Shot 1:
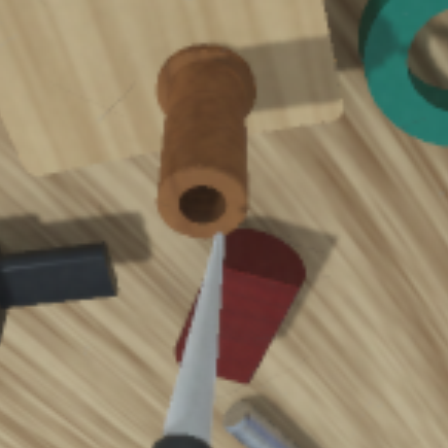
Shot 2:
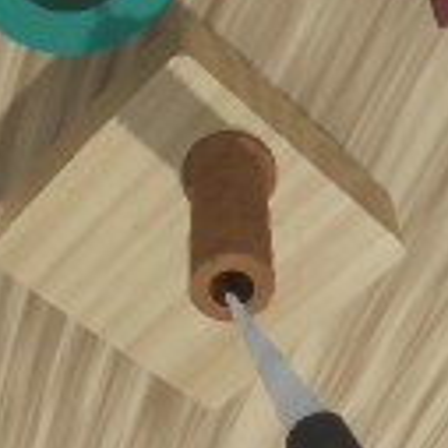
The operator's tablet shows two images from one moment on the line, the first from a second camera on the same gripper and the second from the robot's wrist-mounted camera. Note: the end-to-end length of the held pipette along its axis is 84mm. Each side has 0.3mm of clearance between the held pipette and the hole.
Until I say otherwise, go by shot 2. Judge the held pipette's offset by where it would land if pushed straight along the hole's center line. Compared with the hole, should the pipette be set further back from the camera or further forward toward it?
Further back
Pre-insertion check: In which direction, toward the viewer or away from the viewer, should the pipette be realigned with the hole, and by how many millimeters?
Away from the viewer, 3 mm
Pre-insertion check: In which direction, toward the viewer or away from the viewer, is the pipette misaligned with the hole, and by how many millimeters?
Toward the viewer, 3 mm
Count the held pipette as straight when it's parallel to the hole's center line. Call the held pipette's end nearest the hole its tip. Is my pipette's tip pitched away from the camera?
Yes.
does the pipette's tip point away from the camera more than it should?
yes
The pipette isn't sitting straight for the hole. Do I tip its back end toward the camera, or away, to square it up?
Away
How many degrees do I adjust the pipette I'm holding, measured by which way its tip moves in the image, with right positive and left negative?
17°
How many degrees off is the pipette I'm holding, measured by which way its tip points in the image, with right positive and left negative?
-17°
